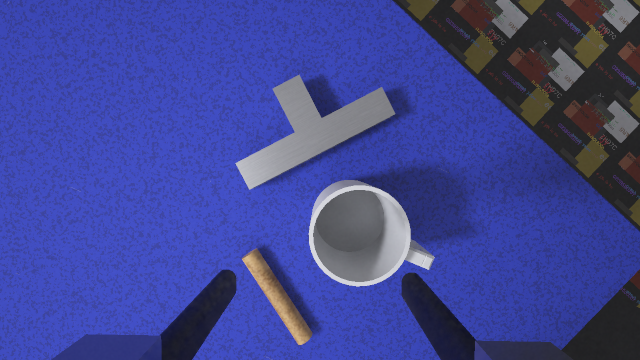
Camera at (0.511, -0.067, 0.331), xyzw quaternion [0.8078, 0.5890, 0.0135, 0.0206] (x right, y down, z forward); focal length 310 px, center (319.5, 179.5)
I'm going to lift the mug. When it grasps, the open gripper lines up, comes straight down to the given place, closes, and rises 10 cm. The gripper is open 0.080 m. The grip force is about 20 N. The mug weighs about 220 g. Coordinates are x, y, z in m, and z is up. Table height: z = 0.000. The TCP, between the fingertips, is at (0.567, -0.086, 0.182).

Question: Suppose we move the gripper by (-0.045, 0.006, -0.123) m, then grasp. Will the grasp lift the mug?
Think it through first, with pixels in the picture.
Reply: Open fingertips: (264, 179) and (355, 180)
Their height above the table: 0.059 m
Way in: a finger hits the mug at (364, 189).
Answer: No.

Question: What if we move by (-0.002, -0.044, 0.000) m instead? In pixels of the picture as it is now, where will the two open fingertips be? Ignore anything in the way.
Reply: (151, 306) and (314, 308)
